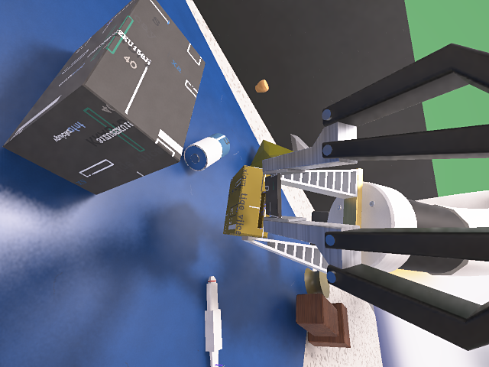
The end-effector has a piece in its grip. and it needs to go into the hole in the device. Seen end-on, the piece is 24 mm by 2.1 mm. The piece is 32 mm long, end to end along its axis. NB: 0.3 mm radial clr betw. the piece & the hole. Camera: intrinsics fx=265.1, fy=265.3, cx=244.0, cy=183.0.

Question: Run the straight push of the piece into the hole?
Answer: No. Tilt the piece's tail end 5° toward the top of the picture and 9° to the far side, pivoting on its leading end. Roll it 10° clockwise, as seen from its tail end. Shift the piece 7.4 mm toward the bottom of the picture and 4.1 mm to the near side. Then slide it straight in.

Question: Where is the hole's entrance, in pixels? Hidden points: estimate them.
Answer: [261, 209]

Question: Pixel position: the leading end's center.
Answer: [266, 195]

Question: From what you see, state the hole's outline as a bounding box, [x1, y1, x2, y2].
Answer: [257, 191, 265, 228]

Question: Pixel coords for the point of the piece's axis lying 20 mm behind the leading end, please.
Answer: [274, 195]

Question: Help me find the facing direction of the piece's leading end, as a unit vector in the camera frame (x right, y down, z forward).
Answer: [-0.12, 0.05, 0.99]

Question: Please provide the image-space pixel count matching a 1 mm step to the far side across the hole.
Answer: 1.4

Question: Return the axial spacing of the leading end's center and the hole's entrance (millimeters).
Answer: 8.3

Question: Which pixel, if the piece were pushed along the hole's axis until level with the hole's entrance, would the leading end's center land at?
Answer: [263, 197]

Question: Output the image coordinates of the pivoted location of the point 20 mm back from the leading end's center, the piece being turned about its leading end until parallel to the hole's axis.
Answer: [277, 190]
